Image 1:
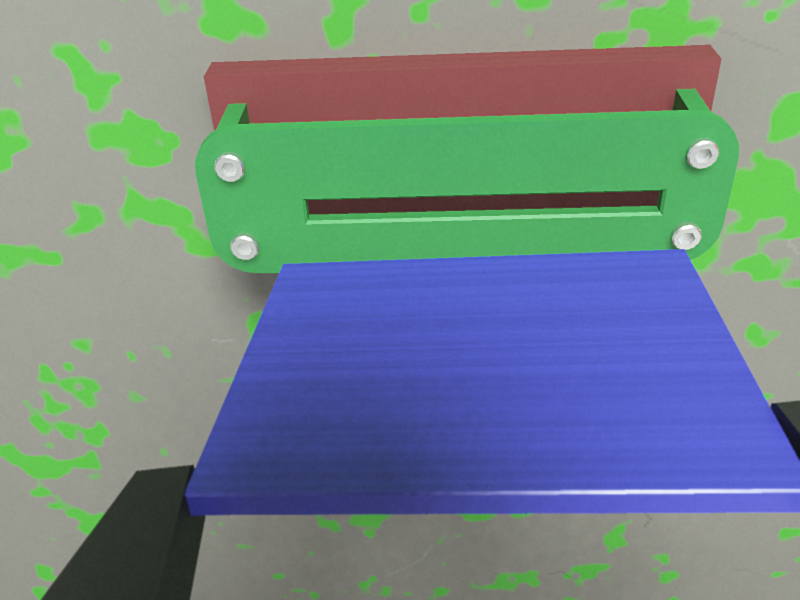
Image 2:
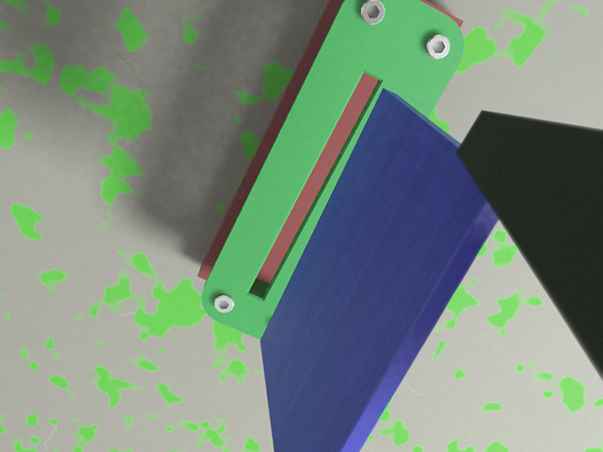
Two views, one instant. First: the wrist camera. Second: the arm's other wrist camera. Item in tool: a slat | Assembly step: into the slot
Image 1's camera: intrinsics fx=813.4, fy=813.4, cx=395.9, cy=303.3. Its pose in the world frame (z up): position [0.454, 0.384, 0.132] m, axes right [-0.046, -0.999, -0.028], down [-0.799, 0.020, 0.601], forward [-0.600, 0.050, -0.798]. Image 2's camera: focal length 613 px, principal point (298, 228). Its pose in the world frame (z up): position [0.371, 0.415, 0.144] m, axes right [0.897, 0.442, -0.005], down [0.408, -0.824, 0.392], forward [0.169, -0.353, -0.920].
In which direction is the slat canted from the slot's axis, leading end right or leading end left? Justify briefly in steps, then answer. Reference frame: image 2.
Leading end at (322, 226)
30 mm back along its center line: (359, 315)
If it were straight, that would be at (329, 312)
The difference has a component of 29.6 px right
At about 7.42 px/mm, that's 29.6 / 7.42 = 4.0 mm
Its rear end leans asin(4.0 / 30) = 8° that way, so its leading end points left
Answer: left
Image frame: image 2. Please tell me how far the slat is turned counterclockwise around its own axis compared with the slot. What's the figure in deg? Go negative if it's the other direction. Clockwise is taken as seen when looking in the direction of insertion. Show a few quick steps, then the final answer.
Across its leading end, its midline runs from (266, 341) to (389, 90)
Matched to the slot, that would run from (261, 340) to (394, 92)
So it's rolled about 2° counterclockwise
Answer: 2
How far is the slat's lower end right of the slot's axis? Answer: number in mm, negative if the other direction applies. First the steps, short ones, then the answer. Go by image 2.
Leading end at (322, 226), slot at (309, 194)
Gap along the axis ≈ 17.9 mm
Pushed straight in, it lands at (320, 192)
Its miss has a component of 10.8 px right
Scale that way ≈ 4.84 px/mm
Offset = 10.8 / 4.84 = 2.2 mm
Answer: 2.2
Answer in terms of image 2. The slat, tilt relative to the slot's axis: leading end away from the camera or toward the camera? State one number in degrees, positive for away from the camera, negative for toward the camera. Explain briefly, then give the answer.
Leading end at (322, 226)
30 mm back along its center line: (359, 315)
If it were straight, that would be at (329, 312)
The difference has a component of 6.1 px away from the camera
At about 6.4 px/mm, that's 6.1 / 6.4 = 1.0 mm
Its rear end leans asin(1.0 / 30) = 2° that way, so its leading end points toward the camera
Answer: -2
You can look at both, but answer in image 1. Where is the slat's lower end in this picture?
(479, 264)
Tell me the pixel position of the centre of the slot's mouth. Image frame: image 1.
(482, 207)
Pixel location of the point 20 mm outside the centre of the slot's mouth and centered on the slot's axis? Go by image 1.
(490, 284)
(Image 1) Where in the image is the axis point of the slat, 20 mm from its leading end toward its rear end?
(481, 345)
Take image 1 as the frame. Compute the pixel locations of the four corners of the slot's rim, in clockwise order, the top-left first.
(305, 201), (663, 192), (660, 213), (307, 222)
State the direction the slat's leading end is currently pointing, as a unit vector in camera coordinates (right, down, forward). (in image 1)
[0.07, -0.49, 0.87]
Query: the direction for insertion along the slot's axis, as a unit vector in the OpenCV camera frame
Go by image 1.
[0.03, -0.60, 0.80]
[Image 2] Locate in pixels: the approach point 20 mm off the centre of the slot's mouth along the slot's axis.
(310, 233)
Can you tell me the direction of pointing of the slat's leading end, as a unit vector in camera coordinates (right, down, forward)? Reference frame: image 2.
[-0.13, -0.41, 0.90]
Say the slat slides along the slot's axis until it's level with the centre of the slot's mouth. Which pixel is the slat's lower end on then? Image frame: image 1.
(472, 197)
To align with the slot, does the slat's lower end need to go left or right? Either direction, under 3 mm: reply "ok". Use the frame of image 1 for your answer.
ok
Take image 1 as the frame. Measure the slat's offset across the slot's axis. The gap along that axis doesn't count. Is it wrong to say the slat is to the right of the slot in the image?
Yes
